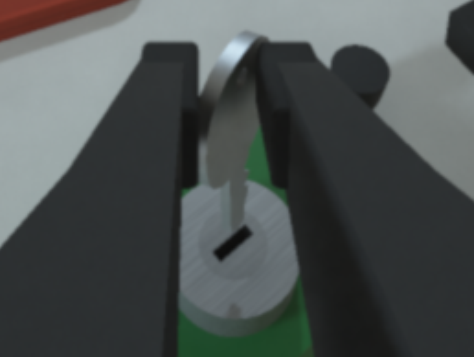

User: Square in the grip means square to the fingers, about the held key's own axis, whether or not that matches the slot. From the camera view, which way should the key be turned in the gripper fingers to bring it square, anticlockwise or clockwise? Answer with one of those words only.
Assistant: anticlockwise
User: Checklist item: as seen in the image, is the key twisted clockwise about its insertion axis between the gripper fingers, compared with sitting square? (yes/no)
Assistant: Yes
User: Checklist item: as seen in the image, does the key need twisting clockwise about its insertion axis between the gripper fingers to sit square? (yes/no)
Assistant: No
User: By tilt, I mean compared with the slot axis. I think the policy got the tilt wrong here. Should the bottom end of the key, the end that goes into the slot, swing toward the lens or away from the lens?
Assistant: away
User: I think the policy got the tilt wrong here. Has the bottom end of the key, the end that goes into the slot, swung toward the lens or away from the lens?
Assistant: toward
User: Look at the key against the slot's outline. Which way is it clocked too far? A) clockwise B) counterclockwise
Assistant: B
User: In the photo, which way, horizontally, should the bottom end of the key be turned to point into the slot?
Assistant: Left
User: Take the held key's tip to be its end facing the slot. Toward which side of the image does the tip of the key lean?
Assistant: Right
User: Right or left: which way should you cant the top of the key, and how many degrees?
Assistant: Right, 4.6 degrees
